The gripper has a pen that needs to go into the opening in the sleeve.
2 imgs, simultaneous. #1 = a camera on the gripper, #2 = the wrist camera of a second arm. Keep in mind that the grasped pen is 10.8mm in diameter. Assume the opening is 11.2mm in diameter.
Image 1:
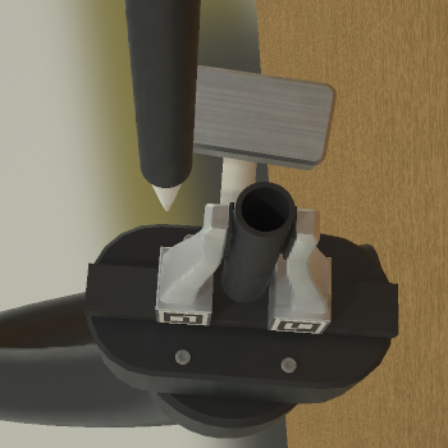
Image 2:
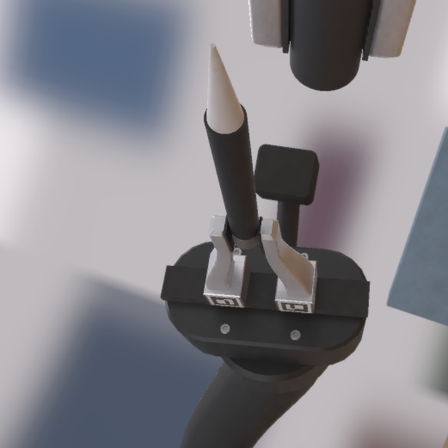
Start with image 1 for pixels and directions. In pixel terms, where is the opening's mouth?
(265, 209)

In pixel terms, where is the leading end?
(167, 209)

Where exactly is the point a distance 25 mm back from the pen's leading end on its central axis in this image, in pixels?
(166, 165)

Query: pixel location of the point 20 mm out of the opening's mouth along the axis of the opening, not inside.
(275, 175)

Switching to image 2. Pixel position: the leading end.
(212, 45)

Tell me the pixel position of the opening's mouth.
(324, 61)

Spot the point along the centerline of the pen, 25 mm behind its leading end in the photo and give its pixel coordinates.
(225, 115)

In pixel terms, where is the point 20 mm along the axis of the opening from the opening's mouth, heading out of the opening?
(318, 118)

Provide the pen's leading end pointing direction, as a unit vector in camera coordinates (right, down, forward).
[0.01, -0.33, -0.95]

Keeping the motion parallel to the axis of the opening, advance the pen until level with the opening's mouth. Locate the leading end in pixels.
(212, 45)

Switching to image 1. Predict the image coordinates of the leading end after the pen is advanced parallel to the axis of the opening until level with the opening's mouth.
(167, 209)

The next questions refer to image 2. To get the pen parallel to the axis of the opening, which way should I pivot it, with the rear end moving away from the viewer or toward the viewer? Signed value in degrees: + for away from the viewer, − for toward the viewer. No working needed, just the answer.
0
